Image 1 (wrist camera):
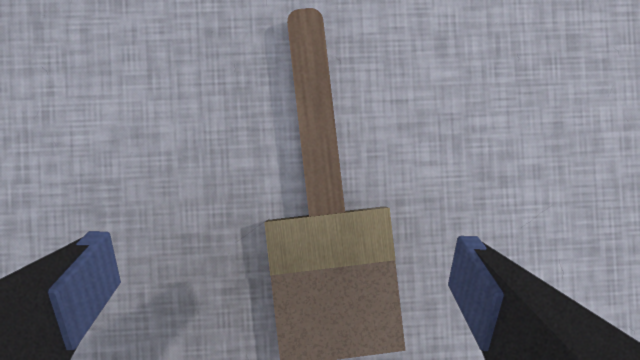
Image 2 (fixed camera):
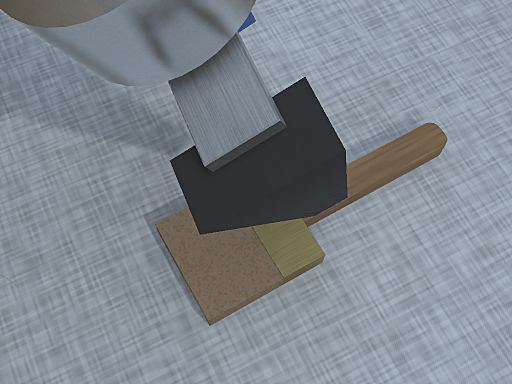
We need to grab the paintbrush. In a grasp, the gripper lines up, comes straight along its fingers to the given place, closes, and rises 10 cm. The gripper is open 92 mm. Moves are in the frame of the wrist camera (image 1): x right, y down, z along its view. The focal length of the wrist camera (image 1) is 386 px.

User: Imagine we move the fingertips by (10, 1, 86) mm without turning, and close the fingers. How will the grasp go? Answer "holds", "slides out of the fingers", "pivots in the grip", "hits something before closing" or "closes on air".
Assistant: holds
